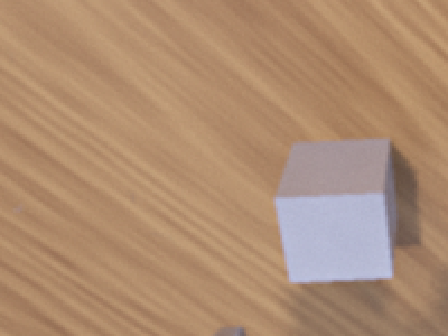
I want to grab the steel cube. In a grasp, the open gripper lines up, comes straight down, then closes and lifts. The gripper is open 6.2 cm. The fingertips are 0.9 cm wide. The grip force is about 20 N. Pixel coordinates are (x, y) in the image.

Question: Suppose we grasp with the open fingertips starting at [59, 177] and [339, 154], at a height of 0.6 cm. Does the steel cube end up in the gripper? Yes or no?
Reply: No
